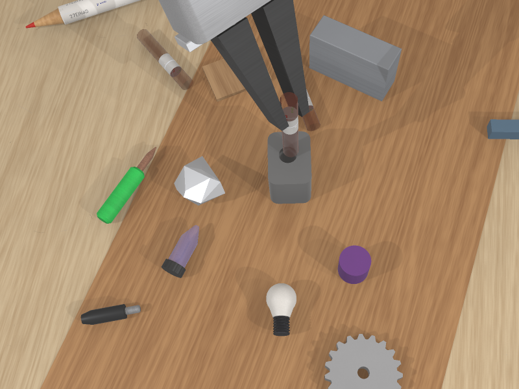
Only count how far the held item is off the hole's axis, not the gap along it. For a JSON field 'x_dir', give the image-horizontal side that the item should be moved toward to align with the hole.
left

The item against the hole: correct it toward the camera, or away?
toward the camera
